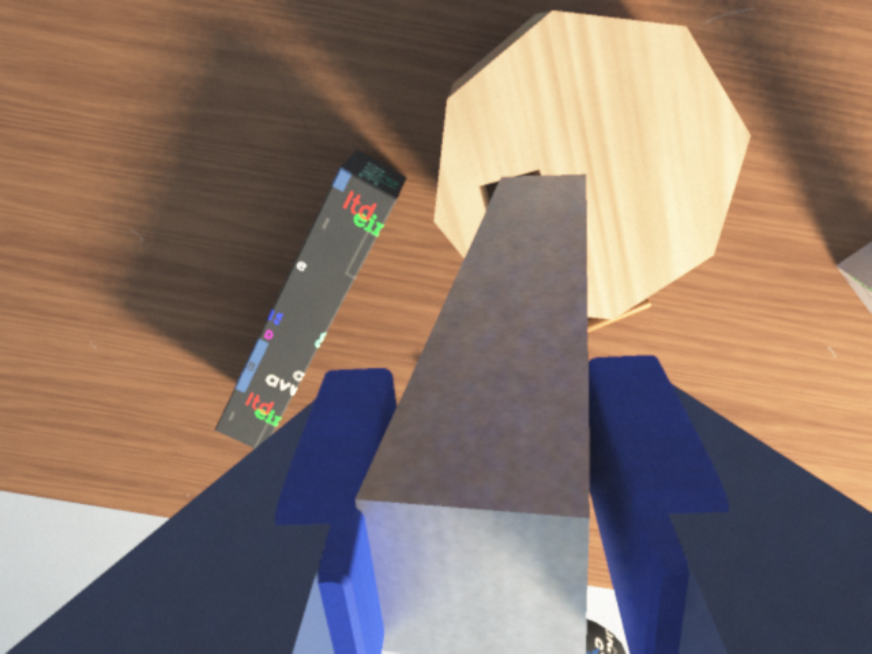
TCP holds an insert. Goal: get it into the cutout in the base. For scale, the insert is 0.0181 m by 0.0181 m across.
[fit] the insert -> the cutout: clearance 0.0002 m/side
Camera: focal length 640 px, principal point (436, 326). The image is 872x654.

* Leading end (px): (543, 216)
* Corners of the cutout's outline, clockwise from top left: (478, 186), (539, 169), (552, 228), (493, 243)
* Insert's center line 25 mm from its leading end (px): (536, 256)
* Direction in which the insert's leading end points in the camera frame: [0.20, -0.45, 0.87]
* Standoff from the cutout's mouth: 52.0 mm
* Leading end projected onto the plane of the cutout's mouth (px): (526, 168)
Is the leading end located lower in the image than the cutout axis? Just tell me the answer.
No
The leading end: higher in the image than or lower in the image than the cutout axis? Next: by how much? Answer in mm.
11.6 mm higher
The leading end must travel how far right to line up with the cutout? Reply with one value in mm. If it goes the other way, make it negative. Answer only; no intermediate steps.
-2.5
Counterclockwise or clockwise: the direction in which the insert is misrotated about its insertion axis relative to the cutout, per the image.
clockwise
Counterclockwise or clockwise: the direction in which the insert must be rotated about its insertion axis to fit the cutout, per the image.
counterclockwise
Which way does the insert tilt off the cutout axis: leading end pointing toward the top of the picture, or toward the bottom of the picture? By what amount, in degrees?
2.4° up
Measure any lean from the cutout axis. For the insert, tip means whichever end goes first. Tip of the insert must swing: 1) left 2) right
1
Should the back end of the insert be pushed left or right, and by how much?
Right, 8.5°
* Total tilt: 8.8°
